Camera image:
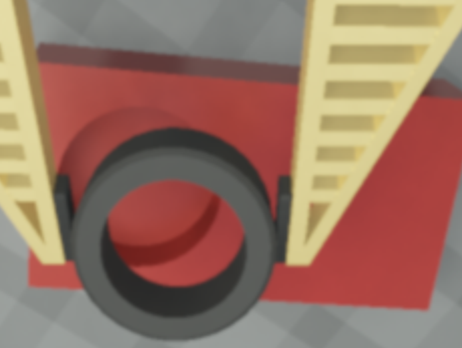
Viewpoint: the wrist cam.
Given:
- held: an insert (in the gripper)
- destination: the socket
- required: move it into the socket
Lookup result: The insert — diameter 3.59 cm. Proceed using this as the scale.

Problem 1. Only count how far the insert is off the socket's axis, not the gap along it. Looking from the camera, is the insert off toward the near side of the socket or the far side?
Near side

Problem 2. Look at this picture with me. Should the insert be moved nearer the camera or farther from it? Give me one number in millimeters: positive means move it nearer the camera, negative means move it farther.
-3.3 mm

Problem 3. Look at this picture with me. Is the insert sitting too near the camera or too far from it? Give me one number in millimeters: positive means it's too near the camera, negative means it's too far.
+3.3 mm

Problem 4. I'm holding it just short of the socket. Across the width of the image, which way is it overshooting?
To the right.

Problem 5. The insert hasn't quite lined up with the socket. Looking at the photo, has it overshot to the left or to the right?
It has overshot to the right.

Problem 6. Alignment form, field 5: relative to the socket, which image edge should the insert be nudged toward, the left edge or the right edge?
Left edge

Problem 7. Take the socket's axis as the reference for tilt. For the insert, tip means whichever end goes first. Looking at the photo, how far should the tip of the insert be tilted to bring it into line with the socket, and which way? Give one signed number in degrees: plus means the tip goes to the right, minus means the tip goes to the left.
-5°
